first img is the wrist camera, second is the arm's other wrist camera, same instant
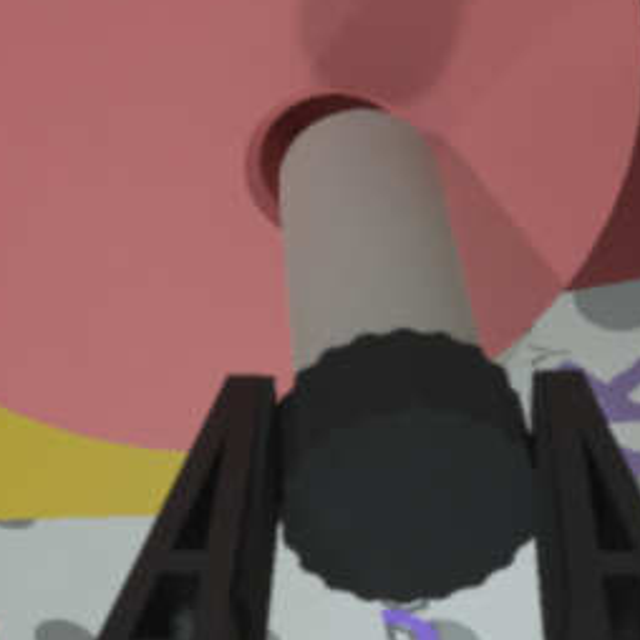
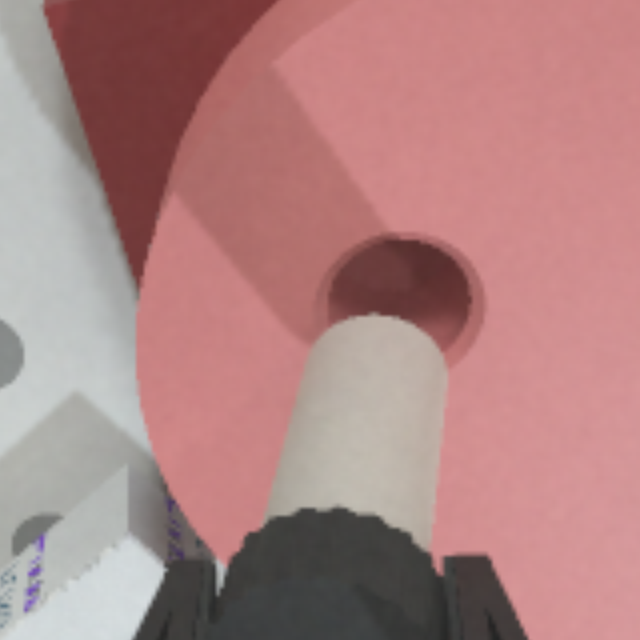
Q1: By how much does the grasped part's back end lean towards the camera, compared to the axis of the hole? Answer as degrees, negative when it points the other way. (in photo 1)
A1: 1
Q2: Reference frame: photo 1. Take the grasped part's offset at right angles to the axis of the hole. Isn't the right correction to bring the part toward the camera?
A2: No
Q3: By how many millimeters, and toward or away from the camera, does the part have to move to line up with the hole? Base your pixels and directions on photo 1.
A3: 4 mm away from the camera.
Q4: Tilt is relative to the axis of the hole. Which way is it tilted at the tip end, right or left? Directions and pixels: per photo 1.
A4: left
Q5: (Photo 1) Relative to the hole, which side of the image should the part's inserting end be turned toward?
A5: Right
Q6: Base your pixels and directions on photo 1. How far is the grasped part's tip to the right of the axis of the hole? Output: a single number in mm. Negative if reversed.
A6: 2
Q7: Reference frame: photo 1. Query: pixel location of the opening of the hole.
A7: (335, 169)
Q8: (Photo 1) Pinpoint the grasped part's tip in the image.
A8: (357, 176)
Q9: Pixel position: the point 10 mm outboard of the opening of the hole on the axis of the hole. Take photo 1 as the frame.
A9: (331, 218)
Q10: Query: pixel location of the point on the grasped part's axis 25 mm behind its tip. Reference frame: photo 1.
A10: (379, 314)
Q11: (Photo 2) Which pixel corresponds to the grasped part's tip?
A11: (375, 375)
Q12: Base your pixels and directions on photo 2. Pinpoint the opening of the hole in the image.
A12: (398, 311)
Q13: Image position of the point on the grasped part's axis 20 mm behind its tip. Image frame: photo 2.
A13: (358, 470)
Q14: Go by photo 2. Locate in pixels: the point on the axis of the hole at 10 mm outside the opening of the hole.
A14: (401, 352)
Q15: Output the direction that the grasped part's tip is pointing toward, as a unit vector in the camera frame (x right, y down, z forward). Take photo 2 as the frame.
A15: [0.21, -0.60, 0.77]
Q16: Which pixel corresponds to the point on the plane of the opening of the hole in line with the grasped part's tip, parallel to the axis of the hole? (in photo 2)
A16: (374, 341)
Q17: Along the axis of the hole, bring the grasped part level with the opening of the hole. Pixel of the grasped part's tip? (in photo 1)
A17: (359, 138)
